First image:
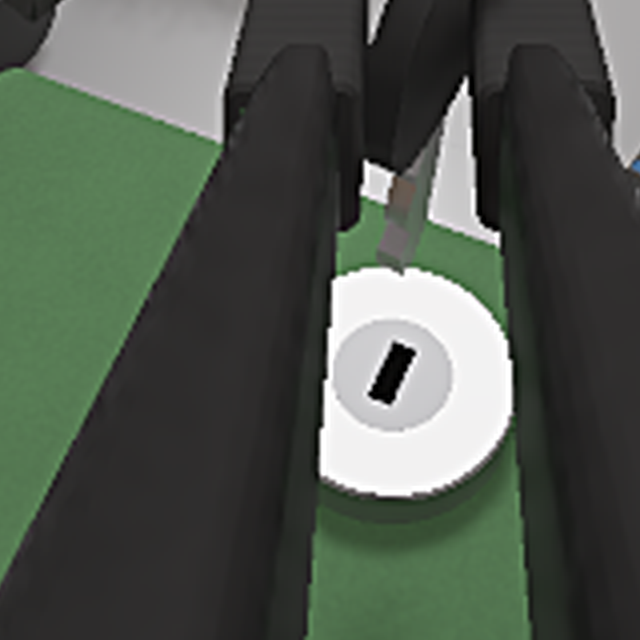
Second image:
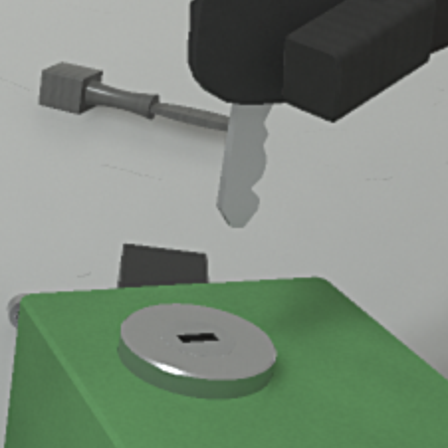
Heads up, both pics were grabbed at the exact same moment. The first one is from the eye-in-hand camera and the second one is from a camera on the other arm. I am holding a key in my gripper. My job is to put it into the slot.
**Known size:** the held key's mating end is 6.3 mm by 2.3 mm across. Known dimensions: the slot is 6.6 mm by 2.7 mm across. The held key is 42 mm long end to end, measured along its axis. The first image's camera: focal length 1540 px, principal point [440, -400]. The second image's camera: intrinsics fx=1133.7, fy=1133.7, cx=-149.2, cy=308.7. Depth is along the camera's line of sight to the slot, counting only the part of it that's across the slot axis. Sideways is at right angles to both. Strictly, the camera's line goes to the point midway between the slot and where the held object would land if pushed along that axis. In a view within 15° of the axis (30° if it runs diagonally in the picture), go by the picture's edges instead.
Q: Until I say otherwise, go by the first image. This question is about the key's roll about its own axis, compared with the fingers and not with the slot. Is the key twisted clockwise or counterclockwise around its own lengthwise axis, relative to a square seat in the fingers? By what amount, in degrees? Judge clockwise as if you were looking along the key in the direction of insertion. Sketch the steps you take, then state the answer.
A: Across its leading end, its midline runs from [385, 258] to [407, 269]
Square in the fingers, that would run from [384, 263] to [408, 265]
So it's rolled about 26° clockwise
Final answer: Clockwise, 26°

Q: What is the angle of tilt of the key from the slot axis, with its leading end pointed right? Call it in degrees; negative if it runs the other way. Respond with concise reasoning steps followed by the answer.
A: Leading end at [396, 264]
30 mm back along its center line: [439, 28]
If it were straight, that would be at [415, 21]
The difference has a component of 24.4 px right
At about 12.16 px/mm, that's 24.4 / 12.16 = 2.0 mm
Its top leans asin(2.0 / 30) = 4° that way, so its leading end points left
Final answer: -4

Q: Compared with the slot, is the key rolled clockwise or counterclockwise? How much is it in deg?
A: Clockwise, 3°

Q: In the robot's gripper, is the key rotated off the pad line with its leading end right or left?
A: Left

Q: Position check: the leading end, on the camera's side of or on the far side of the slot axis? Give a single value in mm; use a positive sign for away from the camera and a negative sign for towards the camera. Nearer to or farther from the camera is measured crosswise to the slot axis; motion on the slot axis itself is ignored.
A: -3.0

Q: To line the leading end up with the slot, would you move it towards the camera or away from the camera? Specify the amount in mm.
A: Away, 3.0 mm

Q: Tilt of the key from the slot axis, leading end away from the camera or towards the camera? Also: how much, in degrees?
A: Away, 1°

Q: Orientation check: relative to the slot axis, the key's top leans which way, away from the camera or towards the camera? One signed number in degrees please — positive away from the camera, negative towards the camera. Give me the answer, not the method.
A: -1

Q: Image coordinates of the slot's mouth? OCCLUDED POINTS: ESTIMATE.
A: [392, 373]

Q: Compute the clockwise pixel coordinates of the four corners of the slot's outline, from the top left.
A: [393, 340], [417, 350], [391, 407], [366, 396]

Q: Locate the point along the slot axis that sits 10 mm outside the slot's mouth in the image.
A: [397, 307]

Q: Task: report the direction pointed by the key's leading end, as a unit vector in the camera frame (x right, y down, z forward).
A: [-0.13, 0.86, 0.50]

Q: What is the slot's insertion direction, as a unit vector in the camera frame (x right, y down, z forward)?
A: [-0.06, 0.87, 0.48]

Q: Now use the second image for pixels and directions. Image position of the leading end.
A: [235, 225]

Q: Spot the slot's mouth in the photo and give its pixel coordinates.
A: [197, 337]

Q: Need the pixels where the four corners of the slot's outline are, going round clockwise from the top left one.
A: [175, 335], [212, 332], [220, 340], [182, 343]

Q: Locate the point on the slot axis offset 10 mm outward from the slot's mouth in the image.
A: [208, 284]

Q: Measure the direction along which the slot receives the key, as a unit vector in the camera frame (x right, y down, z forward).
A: [-0.03, 0.88, 0.47]

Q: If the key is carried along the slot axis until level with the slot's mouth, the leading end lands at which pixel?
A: [212, 335]

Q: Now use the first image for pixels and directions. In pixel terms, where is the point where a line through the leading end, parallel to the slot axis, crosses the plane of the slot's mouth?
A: [386, 400]
